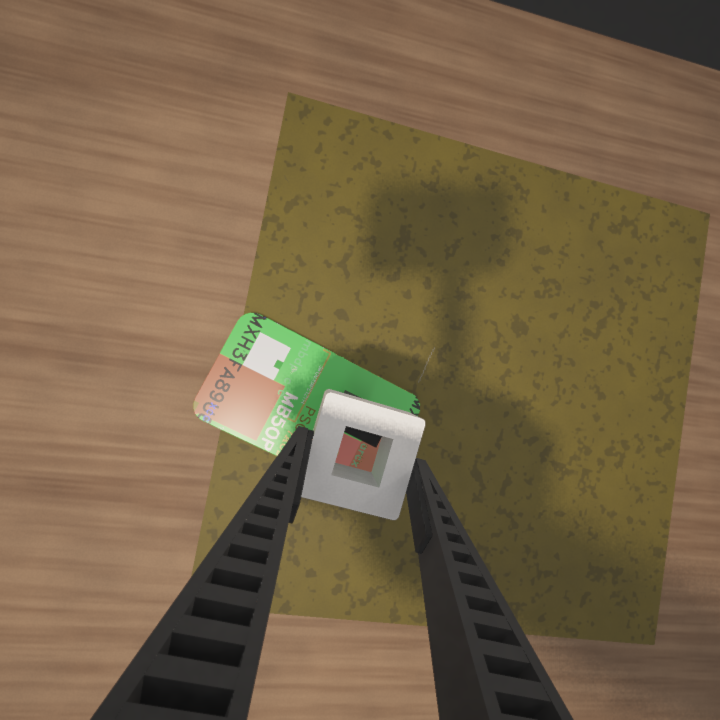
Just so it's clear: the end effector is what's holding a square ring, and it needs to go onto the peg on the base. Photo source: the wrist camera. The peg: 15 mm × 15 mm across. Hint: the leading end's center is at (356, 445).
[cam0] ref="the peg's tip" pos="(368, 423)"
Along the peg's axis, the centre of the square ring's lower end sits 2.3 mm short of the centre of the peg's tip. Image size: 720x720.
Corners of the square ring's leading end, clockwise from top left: (325, 387), (412, 413), (387, 501), (298, 478)
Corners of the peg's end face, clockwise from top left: (361, 401), (390, 415), (375, 445), (346, 430)
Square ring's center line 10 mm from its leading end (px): (359, 451)
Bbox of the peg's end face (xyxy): [346, 401, 390, 445]
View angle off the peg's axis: 13°
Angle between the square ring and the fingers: 26°
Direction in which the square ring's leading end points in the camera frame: [-0.12, 0.01, 0.99]
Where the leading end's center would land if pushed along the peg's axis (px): (355, 444)
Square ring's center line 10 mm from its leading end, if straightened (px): (360, 451)
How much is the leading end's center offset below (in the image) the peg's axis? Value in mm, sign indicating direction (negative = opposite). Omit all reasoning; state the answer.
+8.1
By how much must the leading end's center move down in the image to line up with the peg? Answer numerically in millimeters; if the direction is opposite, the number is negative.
-8.1
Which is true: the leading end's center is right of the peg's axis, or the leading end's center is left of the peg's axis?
Left
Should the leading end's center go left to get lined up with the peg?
No
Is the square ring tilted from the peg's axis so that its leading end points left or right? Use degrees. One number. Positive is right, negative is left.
+1
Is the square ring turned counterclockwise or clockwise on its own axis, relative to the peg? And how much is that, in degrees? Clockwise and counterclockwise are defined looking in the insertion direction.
11° counterclockwise
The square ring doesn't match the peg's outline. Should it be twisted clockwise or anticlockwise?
clockwise
